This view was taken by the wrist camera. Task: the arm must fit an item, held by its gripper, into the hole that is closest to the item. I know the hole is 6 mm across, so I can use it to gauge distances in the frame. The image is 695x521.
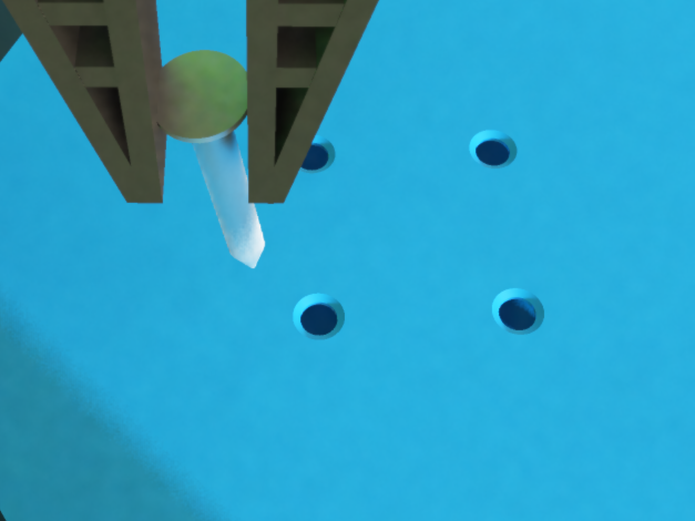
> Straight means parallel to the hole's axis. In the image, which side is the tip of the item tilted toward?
Right
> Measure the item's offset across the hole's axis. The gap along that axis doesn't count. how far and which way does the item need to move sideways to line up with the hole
10 mm right
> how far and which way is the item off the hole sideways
10 mm left
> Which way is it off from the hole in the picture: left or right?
Left
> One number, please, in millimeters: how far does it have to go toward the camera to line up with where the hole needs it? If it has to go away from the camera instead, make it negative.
-1 mm
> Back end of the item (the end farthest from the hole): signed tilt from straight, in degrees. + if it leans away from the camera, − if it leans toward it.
-6°
